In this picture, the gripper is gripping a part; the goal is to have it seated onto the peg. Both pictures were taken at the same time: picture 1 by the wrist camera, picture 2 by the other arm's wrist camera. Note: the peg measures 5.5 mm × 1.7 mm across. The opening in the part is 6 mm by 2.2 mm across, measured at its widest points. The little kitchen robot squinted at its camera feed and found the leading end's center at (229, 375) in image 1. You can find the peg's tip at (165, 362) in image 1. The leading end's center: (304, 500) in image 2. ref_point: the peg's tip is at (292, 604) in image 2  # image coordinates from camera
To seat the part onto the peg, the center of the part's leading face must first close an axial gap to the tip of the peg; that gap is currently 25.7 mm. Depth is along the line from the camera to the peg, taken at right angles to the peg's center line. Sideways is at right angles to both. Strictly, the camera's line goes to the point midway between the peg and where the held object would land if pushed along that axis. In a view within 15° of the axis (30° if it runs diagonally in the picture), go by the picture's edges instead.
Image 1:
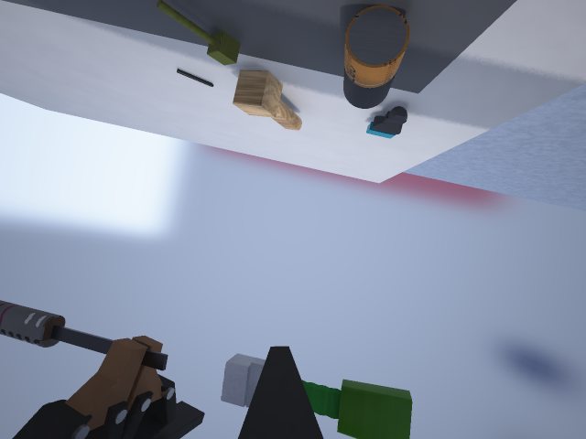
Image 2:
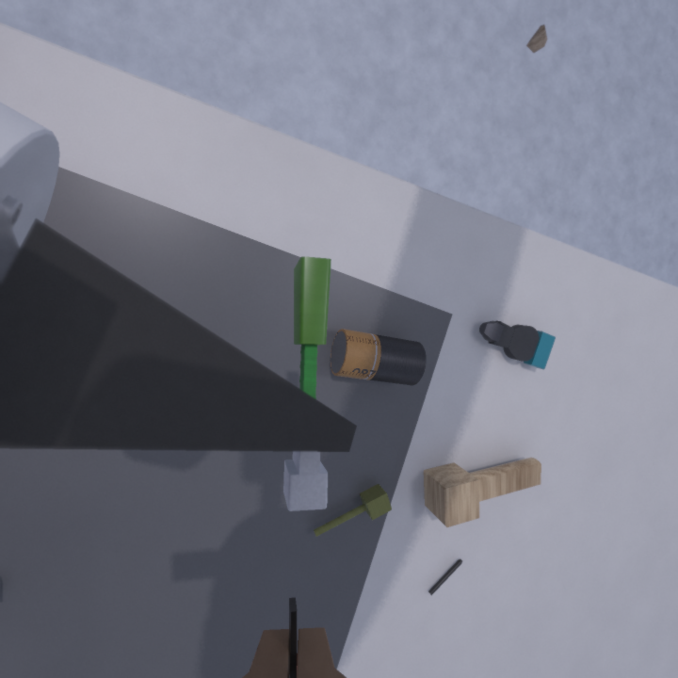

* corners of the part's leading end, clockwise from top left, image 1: (225, 361), (237, 352), (232, 388), (220, 401)
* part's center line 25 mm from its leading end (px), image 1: (295, 393)
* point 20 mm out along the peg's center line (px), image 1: (210, 375)
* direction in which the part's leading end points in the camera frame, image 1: [-0.96, -0.09, 0.27]
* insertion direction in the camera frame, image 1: [-0.95, -0.08, 0.30]
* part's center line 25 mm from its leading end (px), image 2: (307, 402)
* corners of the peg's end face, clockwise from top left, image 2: (288, 598), (295, 597), (297, 611), (290, 612)
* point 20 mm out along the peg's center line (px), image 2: (292, 524)
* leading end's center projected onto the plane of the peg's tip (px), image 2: (304, 602)
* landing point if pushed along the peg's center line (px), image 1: (170, 359)

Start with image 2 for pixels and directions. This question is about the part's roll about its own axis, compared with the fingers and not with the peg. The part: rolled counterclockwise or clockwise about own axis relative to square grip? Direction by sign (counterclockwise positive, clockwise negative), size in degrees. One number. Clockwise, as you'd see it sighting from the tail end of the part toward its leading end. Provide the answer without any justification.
-22.8

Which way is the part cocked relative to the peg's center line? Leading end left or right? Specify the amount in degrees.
2.2° left

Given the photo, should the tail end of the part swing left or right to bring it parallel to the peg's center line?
left

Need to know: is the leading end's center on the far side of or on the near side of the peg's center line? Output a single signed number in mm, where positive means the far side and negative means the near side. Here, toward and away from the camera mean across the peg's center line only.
0.4

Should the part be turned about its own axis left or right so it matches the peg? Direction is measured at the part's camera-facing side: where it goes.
left
